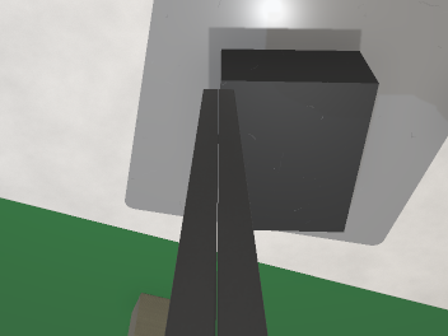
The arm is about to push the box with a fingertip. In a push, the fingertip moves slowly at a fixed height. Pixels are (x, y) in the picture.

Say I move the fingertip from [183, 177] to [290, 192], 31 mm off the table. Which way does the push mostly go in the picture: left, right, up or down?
right

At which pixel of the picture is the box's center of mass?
[285, 144]

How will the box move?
It slides, and turns counterclockwise by about 35° (seen from above).
